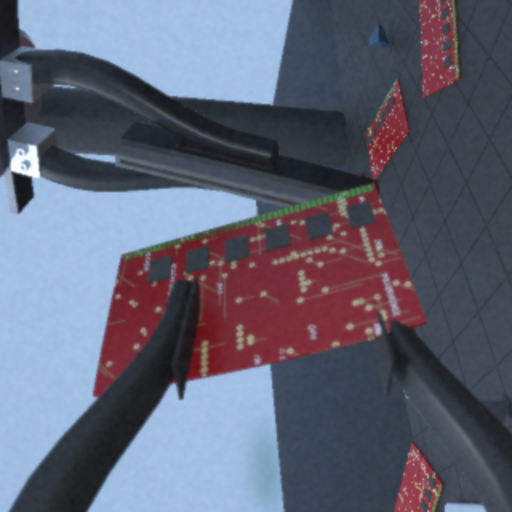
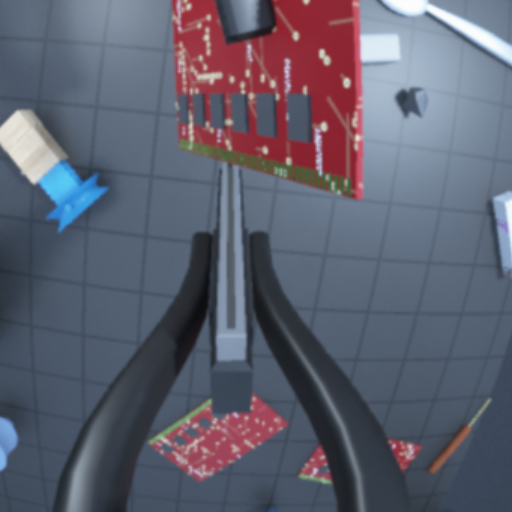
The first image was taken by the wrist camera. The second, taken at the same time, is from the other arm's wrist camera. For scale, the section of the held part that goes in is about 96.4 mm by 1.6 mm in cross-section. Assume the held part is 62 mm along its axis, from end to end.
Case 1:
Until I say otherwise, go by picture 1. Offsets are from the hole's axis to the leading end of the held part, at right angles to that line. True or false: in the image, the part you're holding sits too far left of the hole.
False
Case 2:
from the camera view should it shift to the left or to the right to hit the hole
to the left
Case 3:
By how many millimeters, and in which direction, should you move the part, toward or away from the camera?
3.0 mm toward the camera
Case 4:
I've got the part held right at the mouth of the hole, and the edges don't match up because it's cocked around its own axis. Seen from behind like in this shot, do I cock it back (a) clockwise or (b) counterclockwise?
a
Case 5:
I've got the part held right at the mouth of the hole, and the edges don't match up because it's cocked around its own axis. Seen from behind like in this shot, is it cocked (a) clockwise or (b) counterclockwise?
b
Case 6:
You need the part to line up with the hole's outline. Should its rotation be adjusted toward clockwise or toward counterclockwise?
It should be adjusted toward clockwise.
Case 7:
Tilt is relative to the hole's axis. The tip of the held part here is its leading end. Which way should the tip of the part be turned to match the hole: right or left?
Right
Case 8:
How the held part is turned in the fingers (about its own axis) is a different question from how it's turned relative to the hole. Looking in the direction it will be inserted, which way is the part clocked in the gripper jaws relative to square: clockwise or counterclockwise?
Counterclockwise
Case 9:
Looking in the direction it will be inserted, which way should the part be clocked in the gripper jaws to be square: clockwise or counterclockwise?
Clockwise
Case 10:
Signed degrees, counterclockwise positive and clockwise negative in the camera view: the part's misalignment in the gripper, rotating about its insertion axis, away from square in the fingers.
15°
